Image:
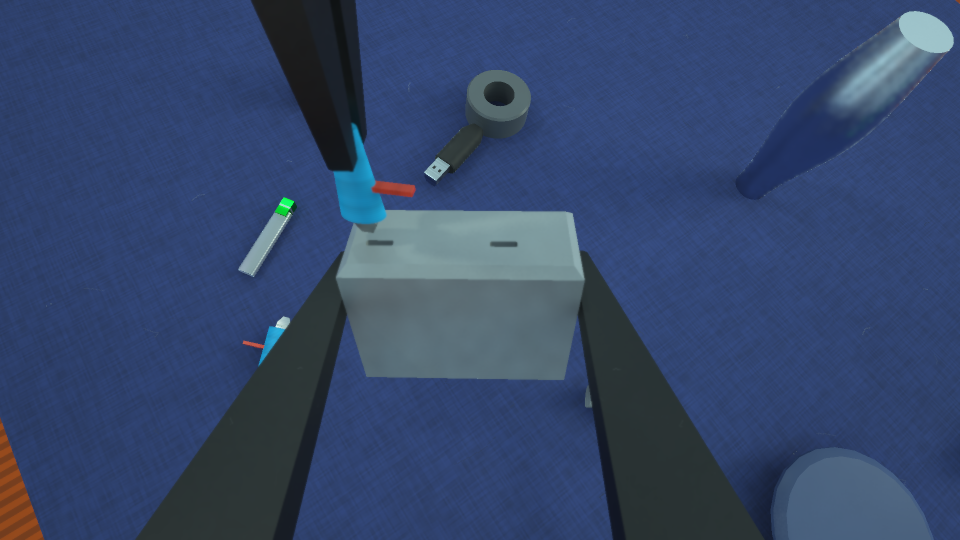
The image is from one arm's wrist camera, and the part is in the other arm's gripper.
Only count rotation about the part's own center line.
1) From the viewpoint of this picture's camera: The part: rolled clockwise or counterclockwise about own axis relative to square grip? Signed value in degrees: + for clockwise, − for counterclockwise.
+9.8
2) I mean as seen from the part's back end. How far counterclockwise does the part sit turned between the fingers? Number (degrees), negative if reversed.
-9.8
